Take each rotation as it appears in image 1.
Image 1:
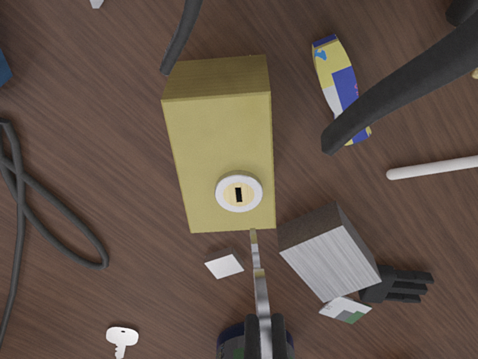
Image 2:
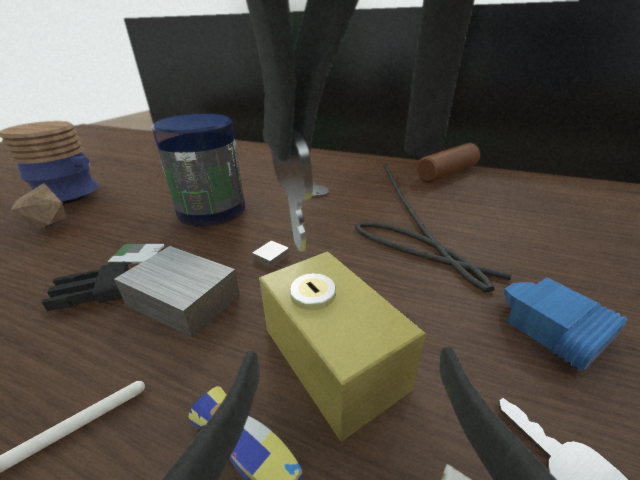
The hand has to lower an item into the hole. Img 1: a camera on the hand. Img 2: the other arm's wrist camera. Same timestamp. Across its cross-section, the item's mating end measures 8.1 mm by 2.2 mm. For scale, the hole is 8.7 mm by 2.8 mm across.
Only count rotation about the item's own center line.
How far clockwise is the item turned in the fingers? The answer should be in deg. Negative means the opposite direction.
0

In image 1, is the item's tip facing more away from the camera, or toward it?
away
